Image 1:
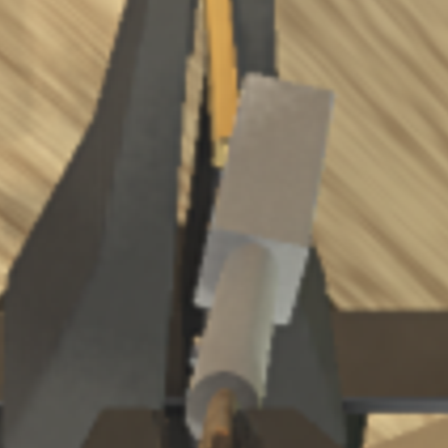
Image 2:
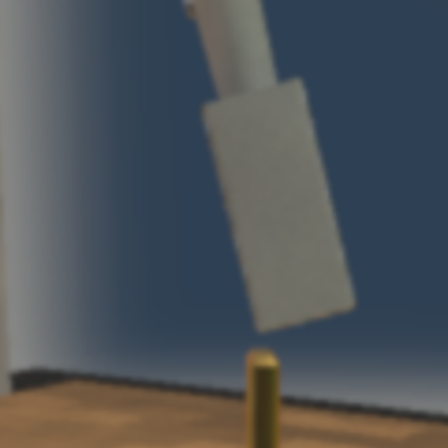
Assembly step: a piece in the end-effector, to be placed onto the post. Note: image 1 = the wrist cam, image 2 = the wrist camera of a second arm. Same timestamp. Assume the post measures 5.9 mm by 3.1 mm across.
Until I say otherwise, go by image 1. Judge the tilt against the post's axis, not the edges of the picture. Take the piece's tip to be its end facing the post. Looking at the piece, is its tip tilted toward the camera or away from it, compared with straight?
away

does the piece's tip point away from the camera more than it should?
yes

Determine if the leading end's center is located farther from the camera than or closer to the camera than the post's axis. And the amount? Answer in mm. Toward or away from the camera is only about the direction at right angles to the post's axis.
Closer, 8 mm

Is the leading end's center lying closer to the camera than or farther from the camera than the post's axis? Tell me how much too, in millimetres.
Closer, 8 mm

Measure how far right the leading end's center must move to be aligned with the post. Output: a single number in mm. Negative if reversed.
-7

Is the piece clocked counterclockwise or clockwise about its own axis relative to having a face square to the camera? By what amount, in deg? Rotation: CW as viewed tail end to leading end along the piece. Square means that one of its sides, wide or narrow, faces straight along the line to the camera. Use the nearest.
Clockwise, 1°

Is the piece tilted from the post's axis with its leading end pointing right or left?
Right

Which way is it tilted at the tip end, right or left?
right

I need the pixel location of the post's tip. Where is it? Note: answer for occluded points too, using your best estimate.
(228, 156)

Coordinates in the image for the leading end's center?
(281, 121)

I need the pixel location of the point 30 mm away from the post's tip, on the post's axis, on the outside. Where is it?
(246, 377)

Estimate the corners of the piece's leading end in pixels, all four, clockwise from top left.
(246, 70), (336, 89), (315, 169), (229, 150)

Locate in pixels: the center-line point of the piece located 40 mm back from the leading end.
(224, 403)

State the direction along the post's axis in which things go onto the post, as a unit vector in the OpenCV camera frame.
[-0.02, -0.81, 0.58]

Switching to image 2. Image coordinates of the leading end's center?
(304, 316)

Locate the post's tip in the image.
(262, 352)

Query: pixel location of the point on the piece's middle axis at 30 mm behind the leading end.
(234, 37)

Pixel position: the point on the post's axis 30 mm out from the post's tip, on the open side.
(264, 43)

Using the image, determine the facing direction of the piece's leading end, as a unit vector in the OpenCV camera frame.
[0.26, 0.95, 0.15]

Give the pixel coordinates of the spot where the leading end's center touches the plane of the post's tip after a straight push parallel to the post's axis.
(303, 333)

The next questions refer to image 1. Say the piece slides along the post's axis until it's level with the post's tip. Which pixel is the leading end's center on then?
(280, 108)

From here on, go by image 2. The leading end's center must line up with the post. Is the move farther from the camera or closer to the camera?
Closer

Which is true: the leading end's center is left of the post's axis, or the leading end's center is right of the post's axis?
Right

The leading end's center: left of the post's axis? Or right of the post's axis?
Right

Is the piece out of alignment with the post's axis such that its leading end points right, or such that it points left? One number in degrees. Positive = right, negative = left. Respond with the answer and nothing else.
15
